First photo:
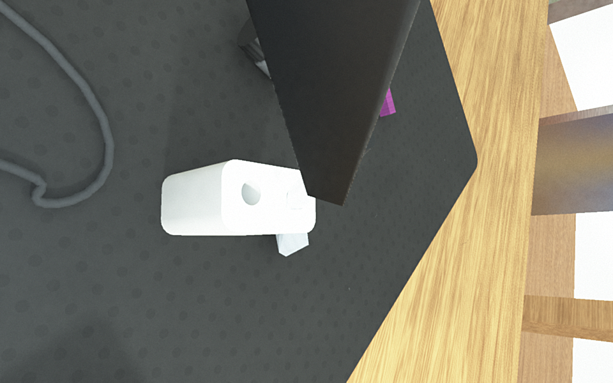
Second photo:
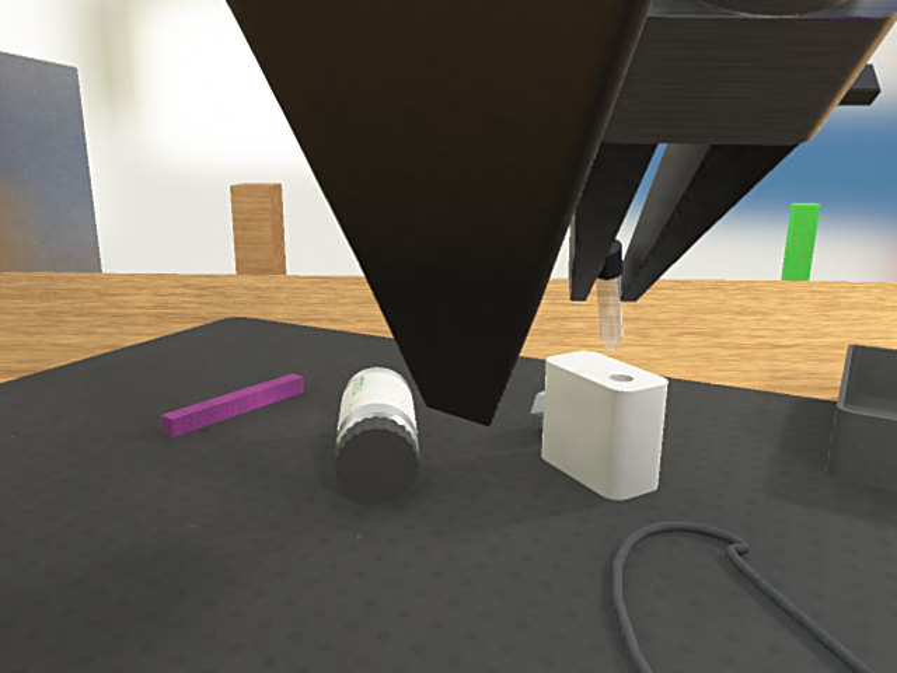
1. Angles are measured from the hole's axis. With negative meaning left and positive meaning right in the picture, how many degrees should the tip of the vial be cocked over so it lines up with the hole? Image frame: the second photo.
-5.0°
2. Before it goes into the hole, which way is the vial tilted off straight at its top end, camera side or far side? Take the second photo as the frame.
Camera side
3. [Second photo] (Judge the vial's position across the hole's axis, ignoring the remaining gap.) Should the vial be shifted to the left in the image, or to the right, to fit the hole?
It should be shifted to the right.
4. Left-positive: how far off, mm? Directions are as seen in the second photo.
4.4 mm
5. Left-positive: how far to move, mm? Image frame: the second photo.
-4.4 mm
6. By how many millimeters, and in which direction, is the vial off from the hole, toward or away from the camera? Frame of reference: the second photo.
13.0 mm away from the camera
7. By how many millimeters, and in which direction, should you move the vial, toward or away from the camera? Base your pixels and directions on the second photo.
13.0 mm toward the camera
